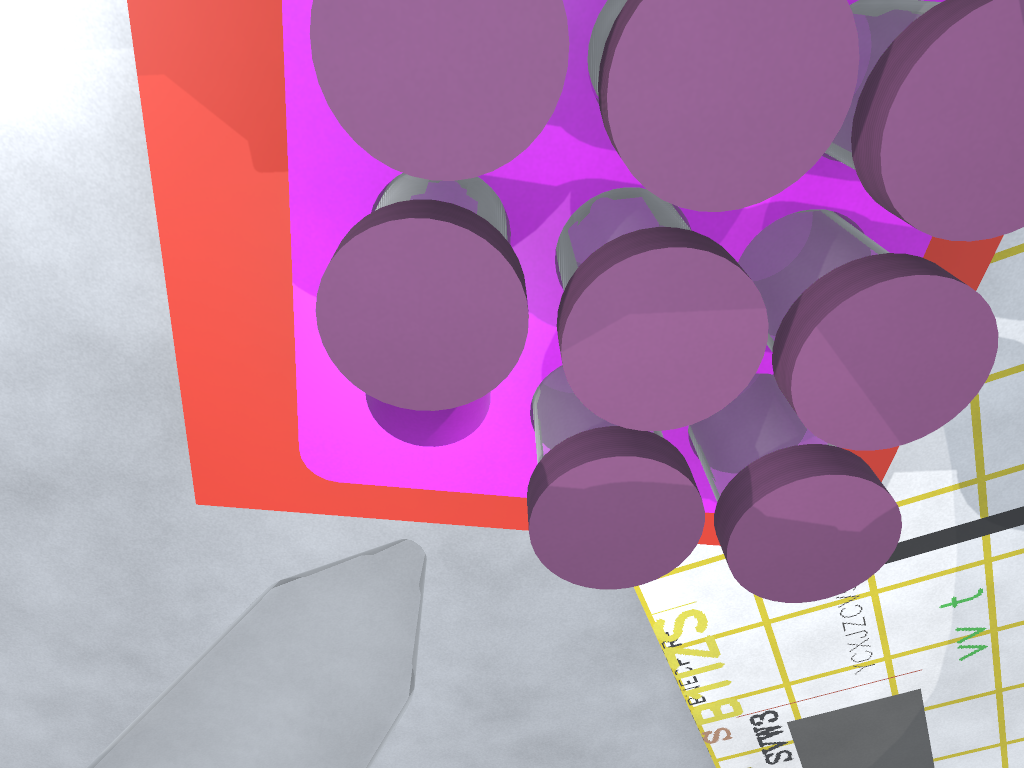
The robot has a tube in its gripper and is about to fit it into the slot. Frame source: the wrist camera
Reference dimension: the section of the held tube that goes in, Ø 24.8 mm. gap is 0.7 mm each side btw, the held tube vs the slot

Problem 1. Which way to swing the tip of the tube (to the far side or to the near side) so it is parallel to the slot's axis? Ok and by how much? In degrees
Near side, 2 deg
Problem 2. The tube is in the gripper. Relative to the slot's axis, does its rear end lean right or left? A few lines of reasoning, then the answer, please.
Tip at [409, 555]
30 mm back along its center line: [298, 696]
If it were straight, that would be at [384, 726]
The difference has a component of 91.1 px left
At about 8.08 px/mm, that's 91.1 / 8.08 = 11.3 mm
Its rear end leans asin(11.3 / 30) = 22° that way, so its tip points right
Final answer: Left
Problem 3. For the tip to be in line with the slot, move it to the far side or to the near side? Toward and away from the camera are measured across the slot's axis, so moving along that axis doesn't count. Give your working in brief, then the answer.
Tip at [409, 555], slot at [428, 395]
Gap along the axis ≈ 41.8 mm
Pushed straight in, it lands at [429, 413]
Its miss has a component of 17.6 px to the far side
Scale that way ≈ 3.99 px/mm
Offset = 17.6 / 3.99 = 4.4 mm
Final answer: Near side
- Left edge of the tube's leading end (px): [392, 548]
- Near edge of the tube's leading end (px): [411, 540]
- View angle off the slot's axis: 32 deg
